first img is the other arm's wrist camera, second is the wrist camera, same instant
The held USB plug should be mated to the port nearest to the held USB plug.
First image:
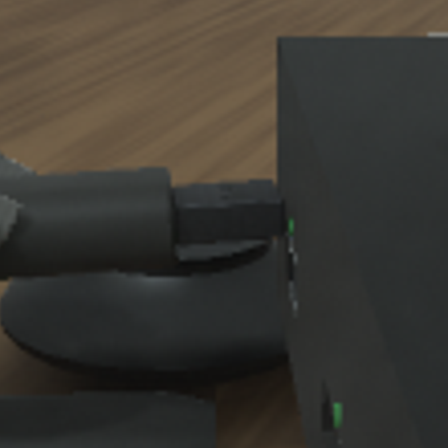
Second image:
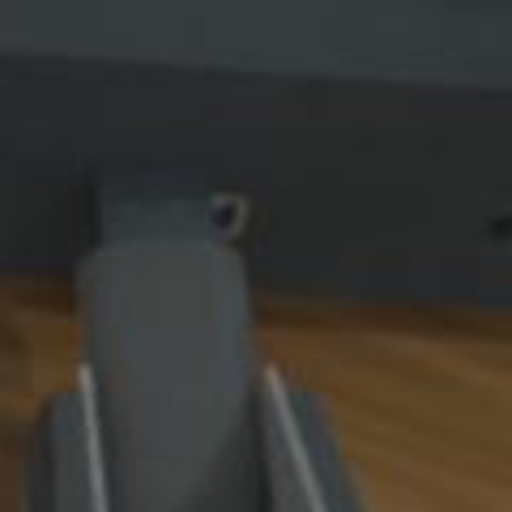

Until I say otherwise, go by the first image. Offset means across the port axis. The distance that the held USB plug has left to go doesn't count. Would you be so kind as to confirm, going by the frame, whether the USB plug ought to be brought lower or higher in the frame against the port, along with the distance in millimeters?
Lower, 7 mm
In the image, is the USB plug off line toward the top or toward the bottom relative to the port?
Toward the top
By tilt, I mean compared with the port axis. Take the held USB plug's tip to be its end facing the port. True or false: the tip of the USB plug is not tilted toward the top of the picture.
False
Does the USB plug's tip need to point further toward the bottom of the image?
Yes
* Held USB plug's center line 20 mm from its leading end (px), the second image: (164, 329)
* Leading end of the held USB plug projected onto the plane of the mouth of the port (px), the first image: (289, 207)
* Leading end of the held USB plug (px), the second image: (149, 179)
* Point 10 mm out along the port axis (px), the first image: (202, 273)
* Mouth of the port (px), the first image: (292, 271)
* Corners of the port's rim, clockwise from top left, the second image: (129, 195), (240, 202), (231, 232), (122, 225)
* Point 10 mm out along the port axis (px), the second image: (186, 282)
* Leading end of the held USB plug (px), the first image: (279, 207)
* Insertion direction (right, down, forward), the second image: [0.00, -0.79, 0.61]
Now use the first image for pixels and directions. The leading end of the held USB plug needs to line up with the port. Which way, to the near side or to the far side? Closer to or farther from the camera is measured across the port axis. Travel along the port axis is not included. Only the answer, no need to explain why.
Near side
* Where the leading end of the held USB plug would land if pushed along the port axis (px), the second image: (149, 172)
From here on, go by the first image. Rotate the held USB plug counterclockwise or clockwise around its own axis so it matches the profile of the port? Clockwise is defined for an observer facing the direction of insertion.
Clockwise
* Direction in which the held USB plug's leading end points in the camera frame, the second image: [-0.03, -0.82, 0.57]
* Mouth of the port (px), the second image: (181, 214)
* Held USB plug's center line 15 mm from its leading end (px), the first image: (146, 217)
